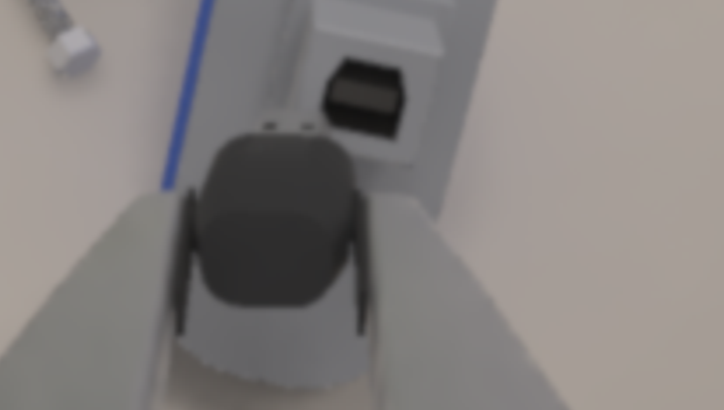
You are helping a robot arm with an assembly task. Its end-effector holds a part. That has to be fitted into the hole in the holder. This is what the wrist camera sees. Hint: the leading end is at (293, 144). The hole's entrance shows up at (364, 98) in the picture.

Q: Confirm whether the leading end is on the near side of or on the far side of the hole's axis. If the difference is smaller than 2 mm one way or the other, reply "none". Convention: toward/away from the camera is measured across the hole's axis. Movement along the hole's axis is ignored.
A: far side
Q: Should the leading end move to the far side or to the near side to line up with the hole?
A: near side
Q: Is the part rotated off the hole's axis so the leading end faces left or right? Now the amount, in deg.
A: 3° right
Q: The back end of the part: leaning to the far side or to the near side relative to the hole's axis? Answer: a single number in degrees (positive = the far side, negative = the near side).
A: -1
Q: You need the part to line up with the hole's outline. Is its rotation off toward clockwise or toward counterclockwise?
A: It's off toward counterclockwise.
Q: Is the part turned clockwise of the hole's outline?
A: No.
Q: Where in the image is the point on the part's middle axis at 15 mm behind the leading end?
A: (280, 197)
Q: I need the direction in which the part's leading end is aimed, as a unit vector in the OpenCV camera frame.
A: [0.06, -0.17, 0.98]
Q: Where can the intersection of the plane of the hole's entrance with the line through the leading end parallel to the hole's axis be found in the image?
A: (293, 137)
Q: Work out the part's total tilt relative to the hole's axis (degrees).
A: 4
